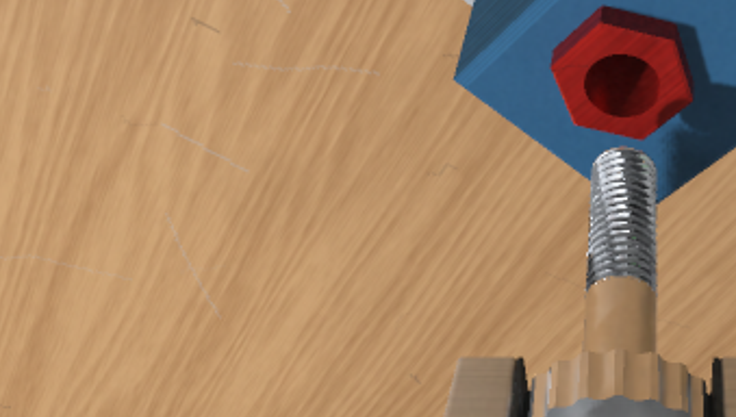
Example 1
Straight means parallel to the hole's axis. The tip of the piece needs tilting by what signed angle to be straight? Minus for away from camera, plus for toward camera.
-1.7°
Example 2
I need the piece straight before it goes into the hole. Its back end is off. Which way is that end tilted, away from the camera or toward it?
Away from the camera.
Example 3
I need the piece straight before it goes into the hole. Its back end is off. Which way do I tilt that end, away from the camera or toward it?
Toward the camera.
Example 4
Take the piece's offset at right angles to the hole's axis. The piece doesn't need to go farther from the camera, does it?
No, it doesn't.
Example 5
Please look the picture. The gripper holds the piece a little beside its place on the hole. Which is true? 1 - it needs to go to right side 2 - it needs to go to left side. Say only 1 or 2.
2
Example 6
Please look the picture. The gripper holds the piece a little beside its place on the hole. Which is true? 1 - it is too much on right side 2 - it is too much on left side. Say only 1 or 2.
1
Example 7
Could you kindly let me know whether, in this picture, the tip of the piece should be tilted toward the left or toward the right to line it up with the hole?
The tip should be tilted toward the right.
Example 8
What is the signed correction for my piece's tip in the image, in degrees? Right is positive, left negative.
2.8°
